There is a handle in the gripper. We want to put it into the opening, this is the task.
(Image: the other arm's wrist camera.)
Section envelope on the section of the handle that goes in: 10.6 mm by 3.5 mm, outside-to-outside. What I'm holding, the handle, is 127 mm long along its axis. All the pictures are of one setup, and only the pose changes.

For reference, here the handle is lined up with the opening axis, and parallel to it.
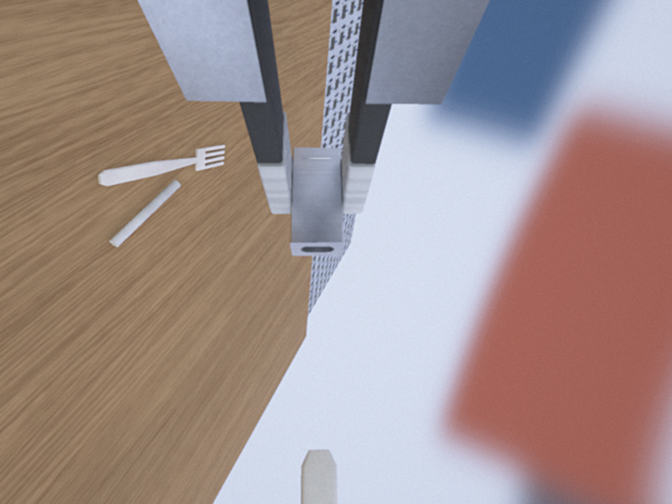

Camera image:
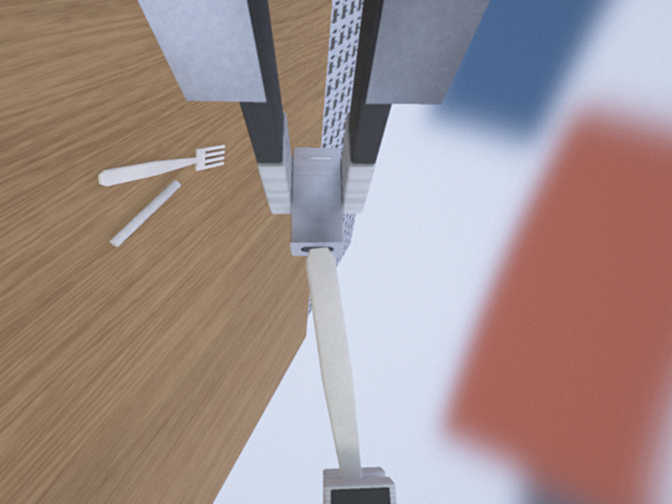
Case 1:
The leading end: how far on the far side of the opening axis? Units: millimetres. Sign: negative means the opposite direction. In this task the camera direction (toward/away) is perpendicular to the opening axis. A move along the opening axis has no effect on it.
-4.3
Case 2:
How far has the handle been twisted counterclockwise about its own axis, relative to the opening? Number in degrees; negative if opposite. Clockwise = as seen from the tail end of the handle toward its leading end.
0
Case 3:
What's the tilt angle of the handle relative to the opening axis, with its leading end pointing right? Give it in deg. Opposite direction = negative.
-8
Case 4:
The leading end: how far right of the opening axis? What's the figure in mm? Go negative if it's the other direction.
0.4
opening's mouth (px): [317, 249]

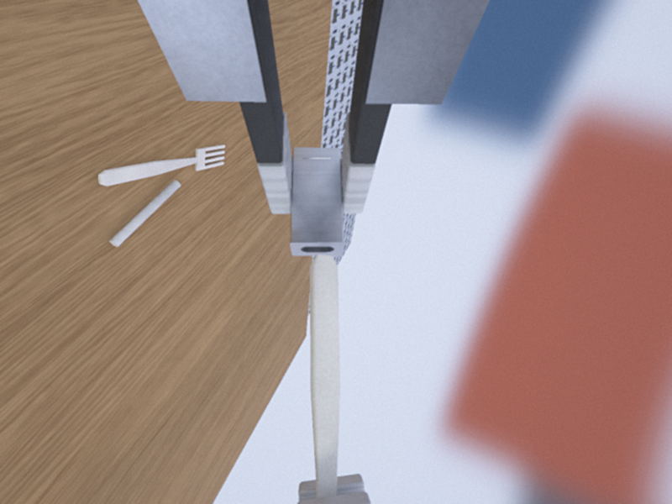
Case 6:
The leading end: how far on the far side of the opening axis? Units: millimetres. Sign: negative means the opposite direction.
-1.5
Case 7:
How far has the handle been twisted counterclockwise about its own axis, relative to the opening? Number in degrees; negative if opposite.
-21
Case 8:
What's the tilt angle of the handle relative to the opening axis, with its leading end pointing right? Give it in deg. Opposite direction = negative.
0
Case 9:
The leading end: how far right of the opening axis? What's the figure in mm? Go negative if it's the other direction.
2.4
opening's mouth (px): [317, 249]
